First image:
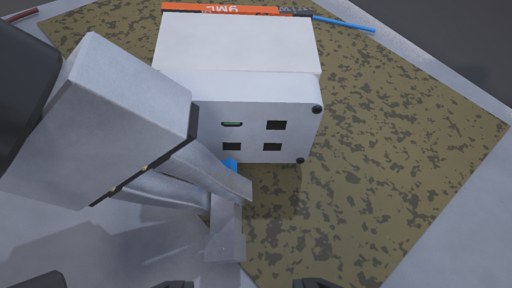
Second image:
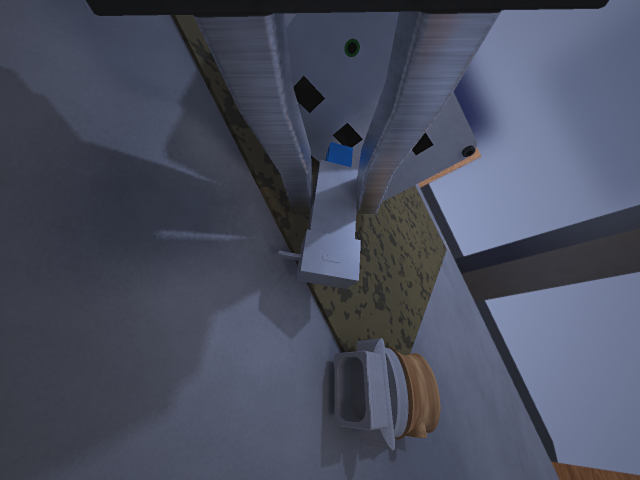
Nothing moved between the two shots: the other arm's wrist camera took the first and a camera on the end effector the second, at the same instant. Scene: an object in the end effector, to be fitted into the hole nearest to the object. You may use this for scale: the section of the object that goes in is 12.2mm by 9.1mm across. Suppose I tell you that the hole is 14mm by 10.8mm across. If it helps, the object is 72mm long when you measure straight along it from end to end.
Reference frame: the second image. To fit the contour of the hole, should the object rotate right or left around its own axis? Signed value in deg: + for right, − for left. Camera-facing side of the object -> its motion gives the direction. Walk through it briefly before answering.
Across its tip, its midline runs from [328, 148] to [349, 153]
Matched to the hole, that would run from [332, 144] to [346, 157]
So it's rolled about 33° left
=> +33

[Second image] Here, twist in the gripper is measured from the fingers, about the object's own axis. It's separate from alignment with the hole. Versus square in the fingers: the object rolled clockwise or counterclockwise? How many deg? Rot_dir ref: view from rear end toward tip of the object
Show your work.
Across its tip, its midline runs from [328, 148] to [349, 153]
Square in the fingers, that would run from [328, 150] to [350, 151]
So it's rolled about 14° clockwise
=> 14 degrees clockwise

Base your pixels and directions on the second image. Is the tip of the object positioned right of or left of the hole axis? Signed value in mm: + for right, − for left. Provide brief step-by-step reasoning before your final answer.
Tip at [339, 150], hole at [347, 137]
Gap along the axis ≈ 10.9 mm
Pushed straight in, it lands at [338, 137]
Its miss has a component of 9.3 px left
Scale that way ≈ 1.8 px/mm
Offset = 9.3 / 1.8 = 5.2 mm
=> -5.2

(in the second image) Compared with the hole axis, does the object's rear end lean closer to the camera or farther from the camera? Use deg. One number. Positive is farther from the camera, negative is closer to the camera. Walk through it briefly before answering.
If it were straight, the object would be seen about 38° from end-on
It's seen about 44° from end-on
Its rear end leans 44 - 38 = 6° farther from the camera, so its tip points closer to the camera
=> +6

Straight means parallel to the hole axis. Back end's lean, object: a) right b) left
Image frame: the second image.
b

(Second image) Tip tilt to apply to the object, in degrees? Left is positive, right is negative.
+7°
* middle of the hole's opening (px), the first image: [231, 146]
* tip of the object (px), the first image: [227, 161]
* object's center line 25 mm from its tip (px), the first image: [226, 193]
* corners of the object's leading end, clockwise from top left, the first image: [217, 161], [230, 157], [236, 161], [223, 164]
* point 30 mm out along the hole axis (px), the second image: [351, 175]
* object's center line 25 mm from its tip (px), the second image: [335, 188]
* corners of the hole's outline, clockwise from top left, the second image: [332, 135], [347, 122], [363, 139], [348, 150]
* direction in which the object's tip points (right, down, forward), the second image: [0.11, -0.90, 0.42]
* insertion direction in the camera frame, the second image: [0.00, -0.86, 0.52]
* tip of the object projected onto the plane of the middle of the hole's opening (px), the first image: [227, 149]

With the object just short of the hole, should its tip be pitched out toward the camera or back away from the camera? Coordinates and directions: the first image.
Back away from the camera

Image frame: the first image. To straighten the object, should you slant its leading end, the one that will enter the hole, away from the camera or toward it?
away
